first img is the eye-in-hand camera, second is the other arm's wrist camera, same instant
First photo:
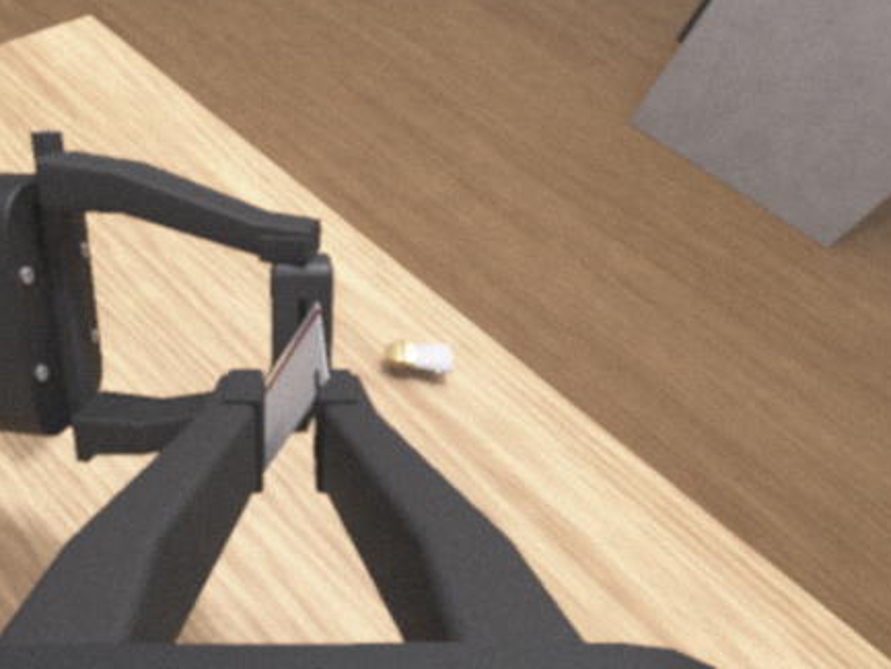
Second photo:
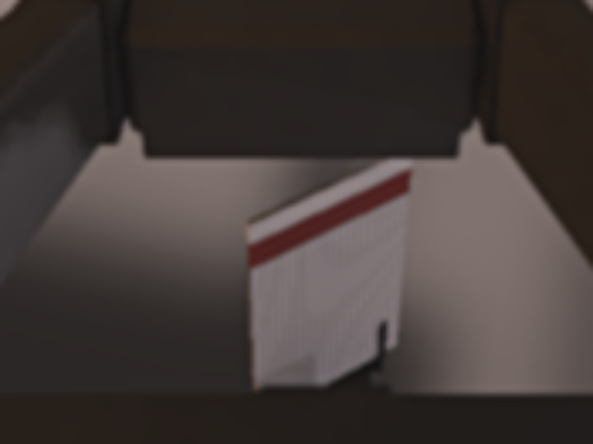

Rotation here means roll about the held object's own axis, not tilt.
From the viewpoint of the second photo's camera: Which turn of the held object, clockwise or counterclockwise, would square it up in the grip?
clockwise

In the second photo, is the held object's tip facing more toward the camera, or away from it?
toward
